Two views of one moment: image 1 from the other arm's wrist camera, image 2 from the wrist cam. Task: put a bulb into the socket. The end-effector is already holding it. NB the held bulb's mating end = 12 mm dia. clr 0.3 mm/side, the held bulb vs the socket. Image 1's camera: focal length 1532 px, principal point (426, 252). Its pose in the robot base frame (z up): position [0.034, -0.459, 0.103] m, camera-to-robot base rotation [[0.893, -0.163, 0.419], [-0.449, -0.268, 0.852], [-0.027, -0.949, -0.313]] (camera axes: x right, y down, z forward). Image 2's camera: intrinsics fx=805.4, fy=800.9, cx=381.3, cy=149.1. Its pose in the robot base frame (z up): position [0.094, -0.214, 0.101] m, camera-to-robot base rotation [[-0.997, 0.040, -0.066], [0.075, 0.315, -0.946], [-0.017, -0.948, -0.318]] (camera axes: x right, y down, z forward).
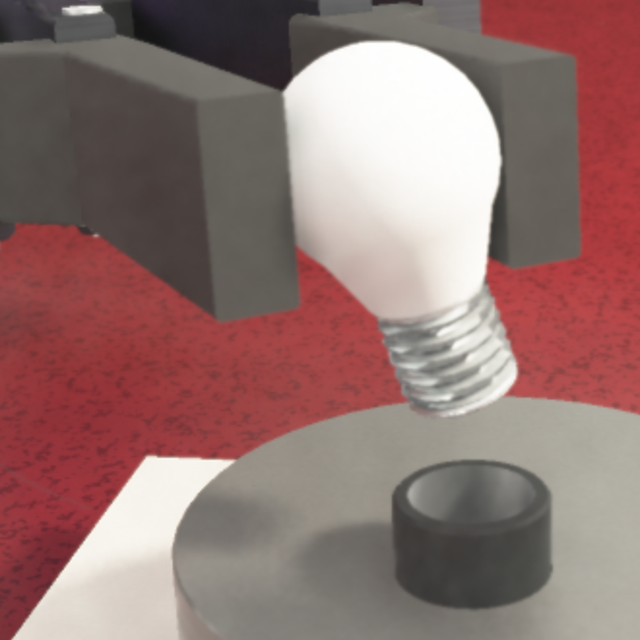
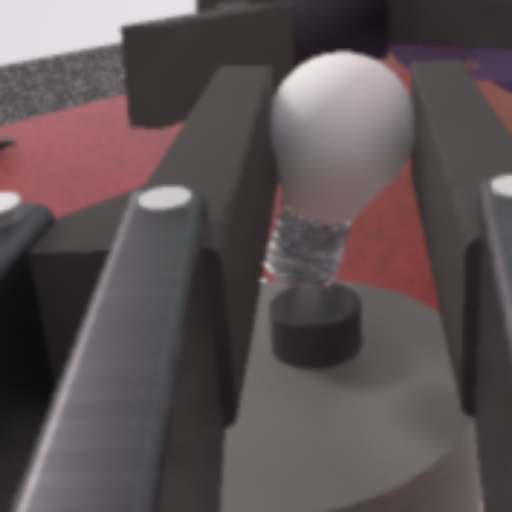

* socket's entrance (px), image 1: (471, 493)
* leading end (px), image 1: (463, 387)
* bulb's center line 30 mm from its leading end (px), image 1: (365, 121)
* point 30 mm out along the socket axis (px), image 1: (465, 202)
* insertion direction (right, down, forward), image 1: [0.03, 0.95, 0.31]
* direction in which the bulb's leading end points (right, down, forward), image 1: [0.31, 0.86, 0.40]
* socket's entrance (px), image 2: (315, 302)
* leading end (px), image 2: (299, 271)
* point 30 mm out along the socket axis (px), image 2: (307, 136)
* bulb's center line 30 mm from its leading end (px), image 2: (350, 101)
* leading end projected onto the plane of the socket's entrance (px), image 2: (302, 318)
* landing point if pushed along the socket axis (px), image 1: (464, 467)

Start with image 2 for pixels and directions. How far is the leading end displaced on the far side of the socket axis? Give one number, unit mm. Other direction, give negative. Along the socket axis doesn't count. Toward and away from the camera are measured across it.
-5.3

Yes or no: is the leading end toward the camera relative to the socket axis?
yes

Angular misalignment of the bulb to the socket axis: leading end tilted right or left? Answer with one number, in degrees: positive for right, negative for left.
-18

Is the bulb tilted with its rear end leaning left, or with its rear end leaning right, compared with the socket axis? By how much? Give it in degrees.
right, 18°

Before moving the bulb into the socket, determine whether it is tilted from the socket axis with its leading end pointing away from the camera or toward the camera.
away
